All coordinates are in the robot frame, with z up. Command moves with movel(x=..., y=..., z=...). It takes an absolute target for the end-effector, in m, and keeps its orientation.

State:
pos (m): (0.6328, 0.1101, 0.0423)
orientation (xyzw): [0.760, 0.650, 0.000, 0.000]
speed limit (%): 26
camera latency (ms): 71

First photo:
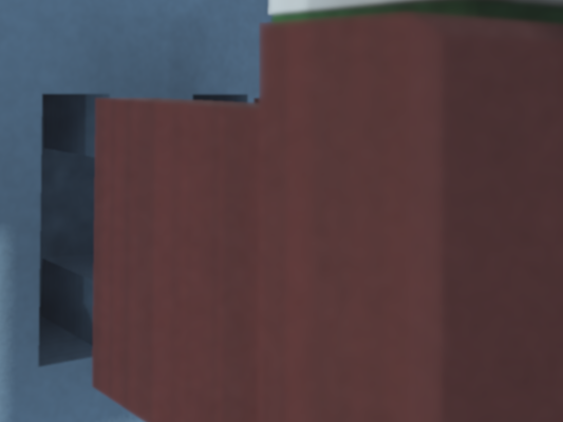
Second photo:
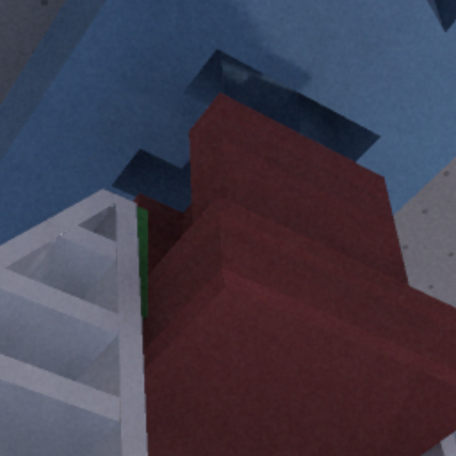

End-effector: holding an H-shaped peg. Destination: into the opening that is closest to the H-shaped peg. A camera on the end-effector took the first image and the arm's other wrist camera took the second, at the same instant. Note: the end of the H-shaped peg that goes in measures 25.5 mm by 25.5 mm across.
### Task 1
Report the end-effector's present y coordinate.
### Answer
0.1101

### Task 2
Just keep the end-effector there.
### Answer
movel(x=0.6328, y=0.1101, z=0.0423)
